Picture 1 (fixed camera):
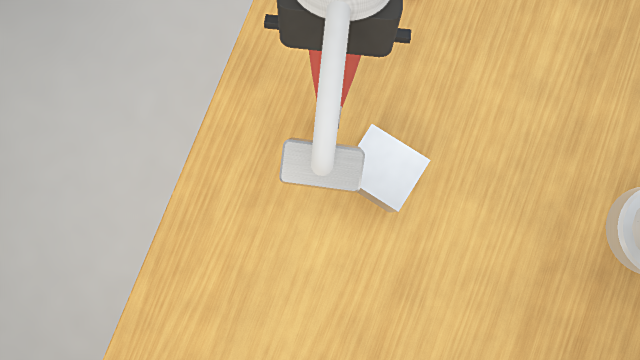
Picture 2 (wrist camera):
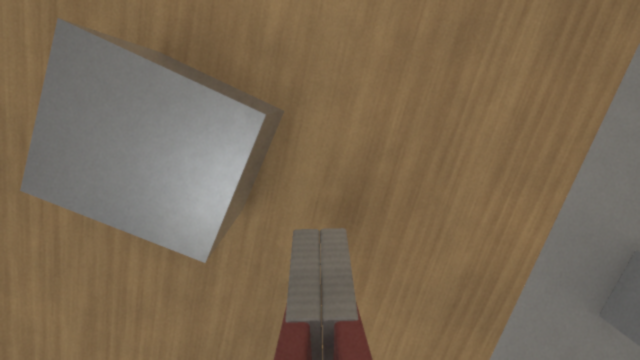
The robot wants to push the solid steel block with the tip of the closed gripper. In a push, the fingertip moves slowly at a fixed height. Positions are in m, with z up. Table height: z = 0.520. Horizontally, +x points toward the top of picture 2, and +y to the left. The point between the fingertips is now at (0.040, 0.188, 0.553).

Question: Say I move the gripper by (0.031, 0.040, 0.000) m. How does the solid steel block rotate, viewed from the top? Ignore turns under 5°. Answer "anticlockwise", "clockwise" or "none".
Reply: none

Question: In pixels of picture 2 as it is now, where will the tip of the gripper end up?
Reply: (215, 180)

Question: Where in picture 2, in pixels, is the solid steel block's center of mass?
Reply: (178, 142)
